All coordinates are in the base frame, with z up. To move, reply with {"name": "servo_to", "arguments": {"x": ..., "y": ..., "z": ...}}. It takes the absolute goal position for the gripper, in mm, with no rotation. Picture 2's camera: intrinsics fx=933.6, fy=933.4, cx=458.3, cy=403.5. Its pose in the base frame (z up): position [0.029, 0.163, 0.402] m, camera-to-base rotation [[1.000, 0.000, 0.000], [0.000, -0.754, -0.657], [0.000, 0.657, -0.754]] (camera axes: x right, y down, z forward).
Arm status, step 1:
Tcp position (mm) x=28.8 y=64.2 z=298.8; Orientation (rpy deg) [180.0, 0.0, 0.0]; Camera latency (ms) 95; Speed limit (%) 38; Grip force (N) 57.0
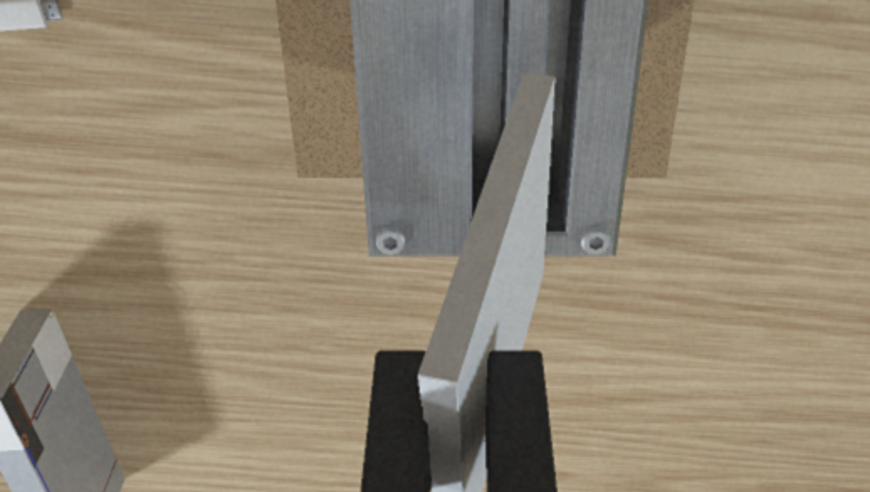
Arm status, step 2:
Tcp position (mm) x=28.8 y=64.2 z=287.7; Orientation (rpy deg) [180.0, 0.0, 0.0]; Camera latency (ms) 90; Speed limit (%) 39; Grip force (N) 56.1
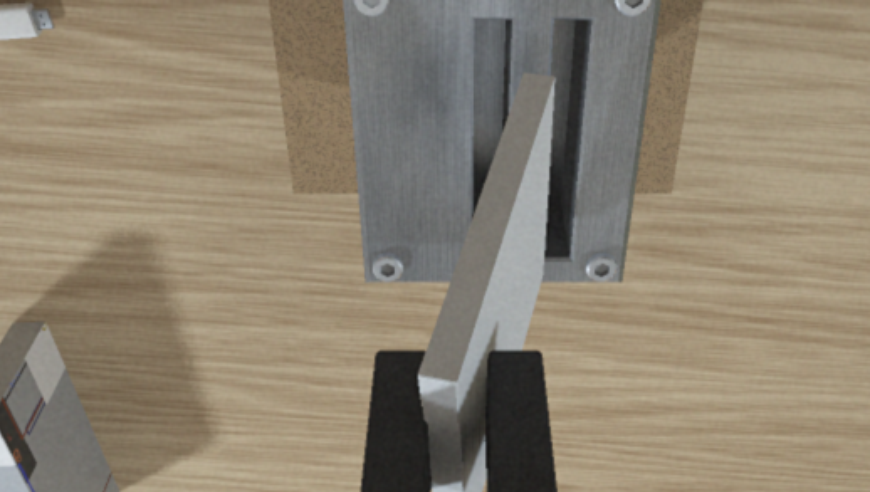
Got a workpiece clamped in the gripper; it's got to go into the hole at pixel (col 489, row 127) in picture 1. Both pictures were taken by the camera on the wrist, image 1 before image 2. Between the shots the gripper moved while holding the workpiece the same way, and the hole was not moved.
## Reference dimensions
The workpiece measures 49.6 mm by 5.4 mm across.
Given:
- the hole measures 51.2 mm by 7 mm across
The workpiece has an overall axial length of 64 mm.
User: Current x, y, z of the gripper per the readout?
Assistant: x=28.8 y=64.2 z=287.7

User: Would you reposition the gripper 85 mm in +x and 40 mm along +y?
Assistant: {"name": "servo_to", "arguments": {"x": 113.8, "y": 104.2, "z": 287.7}}

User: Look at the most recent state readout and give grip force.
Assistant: 56.1 N

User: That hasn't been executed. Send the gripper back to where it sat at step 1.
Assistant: {"name": "servo_to", "arguments": {"x": 28.8, "y": 64.2, "z": 298.8}}
